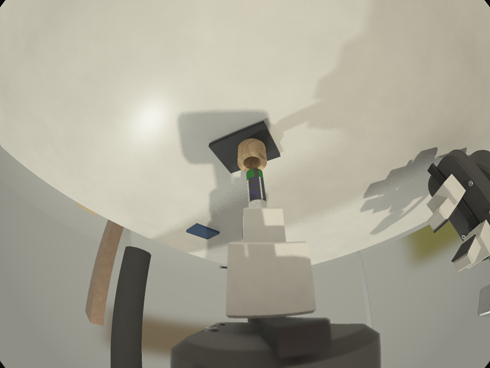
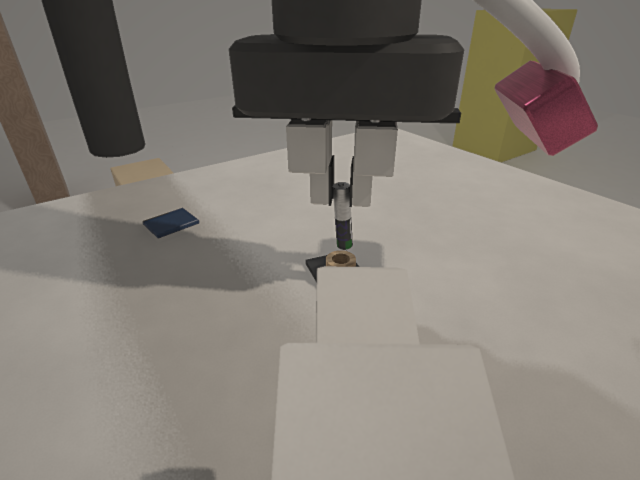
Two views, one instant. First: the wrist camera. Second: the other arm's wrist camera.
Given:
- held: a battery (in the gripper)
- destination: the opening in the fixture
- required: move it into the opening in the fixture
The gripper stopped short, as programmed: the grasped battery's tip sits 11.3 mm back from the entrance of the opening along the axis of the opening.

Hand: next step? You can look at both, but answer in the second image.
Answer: Tilt the battery's back end 4° to the right and 3° away from the viewer, pivoting on its leading end. Shift the battery 2.3 mm to the left and 1.0 mm away from the viewer. Then push it straight in.

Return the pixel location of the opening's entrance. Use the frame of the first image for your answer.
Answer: [252, 163]

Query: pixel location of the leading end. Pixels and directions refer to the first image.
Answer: [254, 172]

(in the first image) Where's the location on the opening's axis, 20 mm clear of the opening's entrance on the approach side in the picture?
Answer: [253, 185]

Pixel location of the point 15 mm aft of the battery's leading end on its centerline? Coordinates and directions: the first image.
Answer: [256, 192]

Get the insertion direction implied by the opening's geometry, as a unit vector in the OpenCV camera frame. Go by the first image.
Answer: [0.00, -0.78, 0.63]

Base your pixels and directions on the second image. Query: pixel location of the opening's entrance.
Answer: [340, 258]

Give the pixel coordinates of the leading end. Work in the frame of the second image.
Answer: [344, 245]

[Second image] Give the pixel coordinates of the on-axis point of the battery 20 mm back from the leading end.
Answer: [343, 219]

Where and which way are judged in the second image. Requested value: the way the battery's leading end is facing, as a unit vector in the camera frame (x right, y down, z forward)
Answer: [0.09, 0.82, 0.57]

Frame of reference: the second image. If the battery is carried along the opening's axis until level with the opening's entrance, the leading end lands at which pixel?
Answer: [344, 259]

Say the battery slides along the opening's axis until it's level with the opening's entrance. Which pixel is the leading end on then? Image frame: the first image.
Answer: [253, 160]

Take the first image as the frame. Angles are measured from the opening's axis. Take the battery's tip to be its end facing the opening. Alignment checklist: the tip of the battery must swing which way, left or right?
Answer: right

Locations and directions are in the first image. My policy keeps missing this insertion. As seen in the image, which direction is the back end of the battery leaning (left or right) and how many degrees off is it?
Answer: Right, 3 degrees
